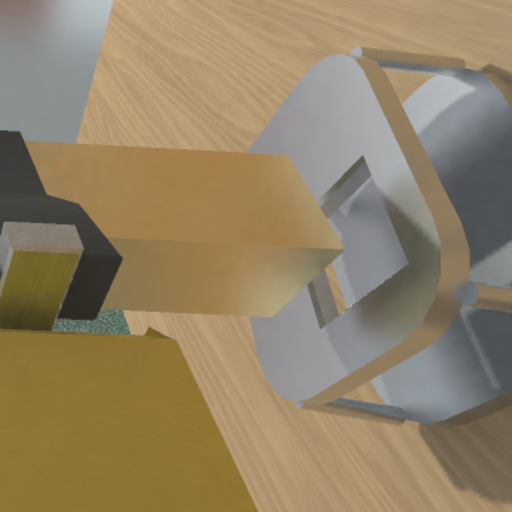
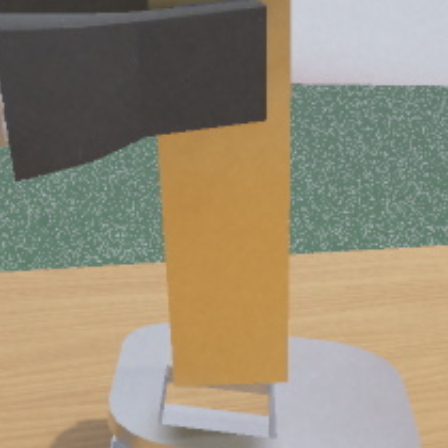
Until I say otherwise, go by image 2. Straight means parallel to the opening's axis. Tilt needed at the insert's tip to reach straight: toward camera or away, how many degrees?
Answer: Toward, 3.2°
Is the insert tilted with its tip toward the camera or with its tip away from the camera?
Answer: It's tilted 3.2° with its tip away from the camera.
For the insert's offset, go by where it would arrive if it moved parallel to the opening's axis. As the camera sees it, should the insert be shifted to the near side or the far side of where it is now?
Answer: the near side
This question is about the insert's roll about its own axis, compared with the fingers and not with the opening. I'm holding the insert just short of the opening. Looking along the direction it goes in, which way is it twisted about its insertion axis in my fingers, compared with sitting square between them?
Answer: Clockwise
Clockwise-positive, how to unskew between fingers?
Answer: -10.2°
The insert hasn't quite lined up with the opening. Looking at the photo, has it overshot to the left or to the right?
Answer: It has overshot to the right.
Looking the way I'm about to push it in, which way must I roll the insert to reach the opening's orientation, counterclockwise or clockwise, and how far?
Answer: Clockwise, 3.4°.
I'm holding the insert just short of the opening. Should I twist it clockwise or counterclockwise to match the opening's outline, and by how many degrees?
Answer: Clockwise, 3.4 degrees.
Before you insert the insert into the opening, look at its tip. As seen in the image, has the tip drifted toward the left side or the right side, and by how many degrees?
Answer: The right side, 9.1 degrees
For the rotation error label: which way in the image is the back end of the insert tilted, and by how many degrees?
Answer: Left, 9.1°
